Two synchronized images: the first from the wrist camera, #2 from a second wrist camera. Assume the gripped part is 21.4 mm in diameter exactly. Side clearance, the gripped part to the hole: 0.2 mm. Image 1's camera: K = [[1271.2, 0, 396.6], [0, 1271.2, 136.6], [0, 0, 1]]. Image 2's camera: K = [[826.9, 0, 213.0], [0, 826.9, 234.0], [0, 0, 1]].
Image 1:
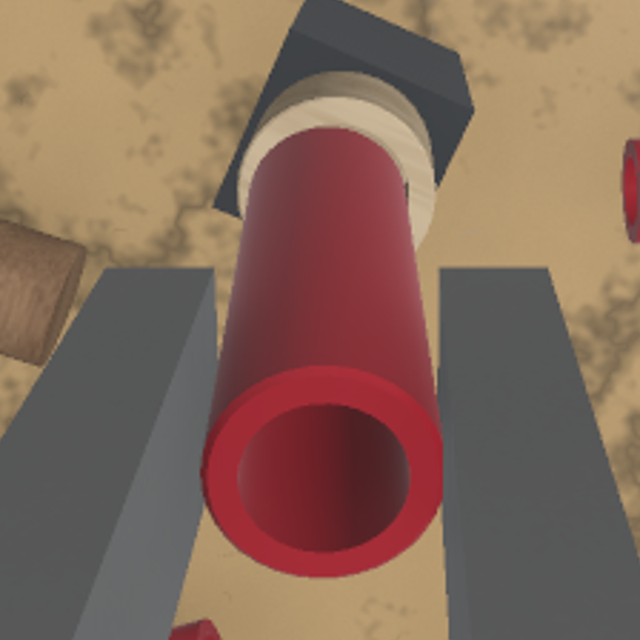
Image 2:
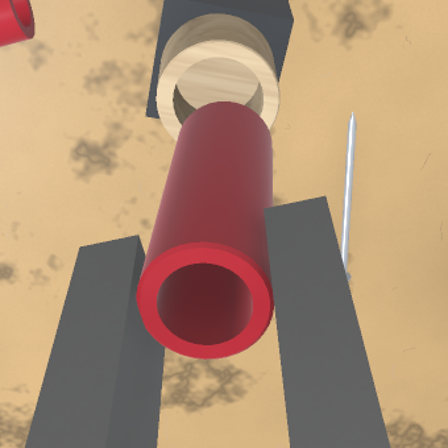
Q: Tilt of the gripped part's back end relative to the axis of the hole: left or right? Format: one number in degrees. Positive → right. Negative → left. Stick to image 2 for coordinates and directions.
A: -4
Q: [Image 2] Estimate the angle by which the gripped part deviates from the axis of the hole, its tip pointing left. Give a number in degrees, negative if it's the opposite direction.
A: -4
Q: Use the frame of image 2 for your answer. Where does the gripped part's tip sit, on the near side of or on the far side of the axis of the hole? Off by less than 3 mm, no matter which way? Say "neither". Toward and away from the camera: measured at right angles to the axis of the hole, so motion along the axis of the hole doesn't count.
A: Far side
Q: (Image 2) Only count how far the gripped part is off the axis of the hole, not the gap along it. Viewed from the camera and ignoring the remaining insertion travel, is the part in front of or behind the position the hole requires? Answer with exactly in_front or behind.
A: behind
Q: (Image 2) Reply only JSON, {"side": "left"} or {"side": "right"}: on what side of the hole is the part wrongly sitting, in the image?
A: {"side": "right"}
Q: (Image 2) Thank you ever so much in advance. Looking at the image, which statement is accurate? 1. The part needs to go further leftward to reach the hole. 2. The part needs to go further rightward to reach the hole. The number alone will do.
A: 1
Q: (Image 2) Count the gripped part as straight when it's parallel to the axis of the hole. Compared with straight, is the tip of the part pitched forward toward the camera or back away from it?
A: The tip is pitched back away from the camera.
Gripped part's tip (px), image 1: [327, 201]
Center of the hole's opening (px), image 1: [336, 194]
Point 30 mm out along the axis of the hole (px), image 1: [325, 261]
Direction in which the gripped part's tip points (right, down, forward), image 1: [-0.05, -0.32, 0.95]
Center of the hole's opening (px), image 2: [218, 101]
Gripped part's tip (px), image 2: [224, 146]
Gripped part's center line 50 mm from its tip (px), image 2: [211, 254]
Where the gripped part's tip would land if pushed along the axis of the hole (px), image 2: [223, 116]
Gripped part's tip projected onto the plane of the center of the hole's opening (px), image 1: [333, 168]
